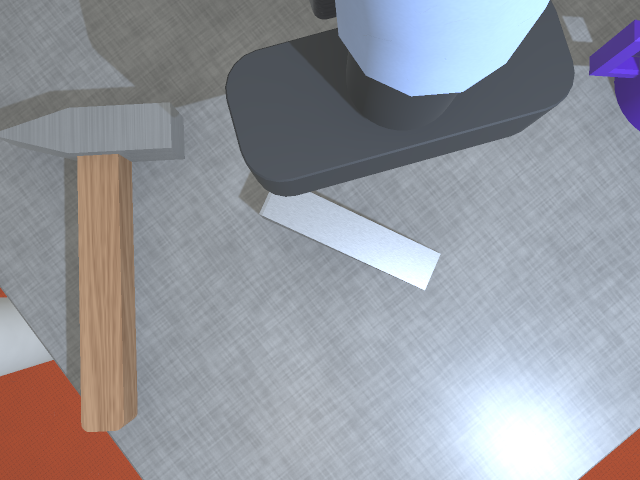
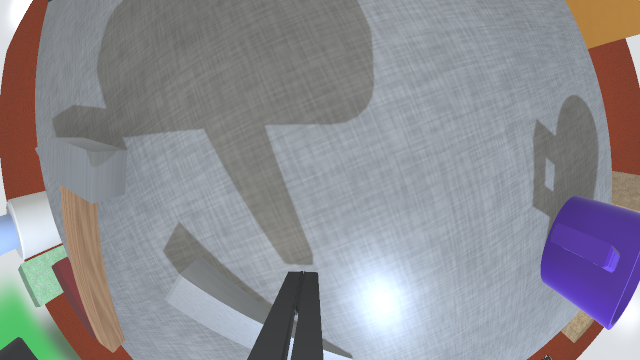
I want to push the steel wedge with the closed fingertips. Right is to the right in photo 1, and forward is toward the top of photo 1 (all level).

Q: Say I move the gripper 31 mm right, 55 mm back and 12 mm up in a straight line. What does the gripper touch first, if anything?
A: Nothing
